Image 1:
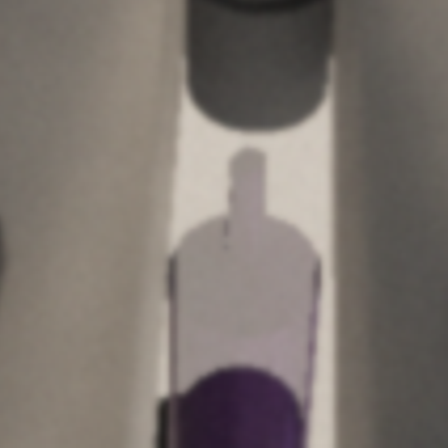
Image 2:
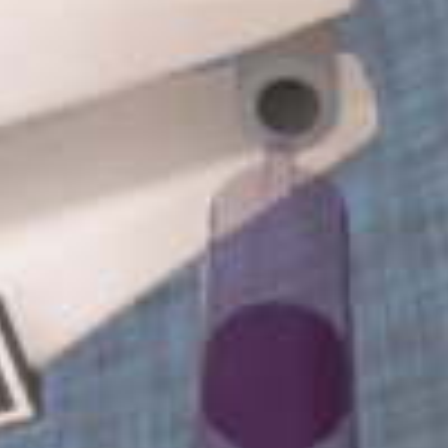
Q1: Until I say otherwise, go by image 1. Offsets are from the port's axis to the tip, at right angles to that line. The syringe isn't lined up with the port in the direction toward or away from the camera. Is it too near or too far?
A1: Too near
